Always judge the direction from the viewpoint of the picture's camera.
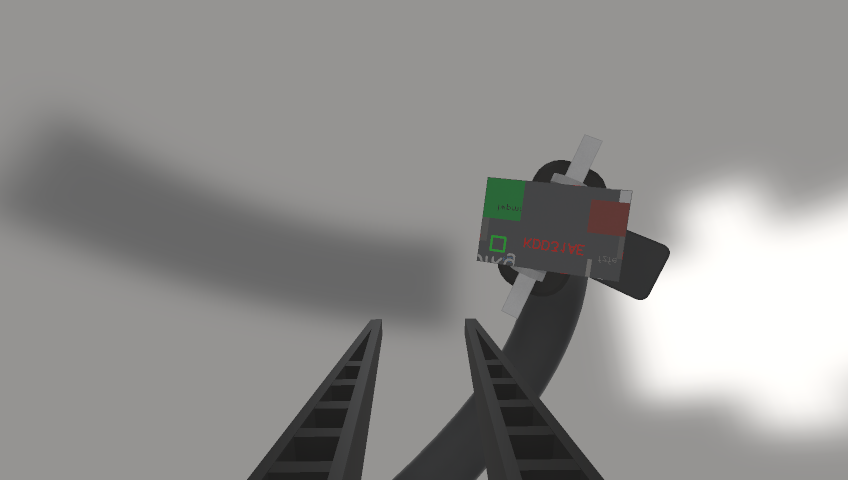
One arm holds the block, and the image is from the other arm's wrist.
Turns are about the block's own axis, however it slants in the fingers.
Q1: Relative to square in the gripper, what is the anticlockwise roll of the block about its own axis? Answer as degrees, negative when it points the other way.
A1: 17
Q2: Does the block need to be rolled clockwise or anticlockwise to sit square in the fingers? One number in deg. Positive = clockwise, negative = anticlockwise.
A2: 17
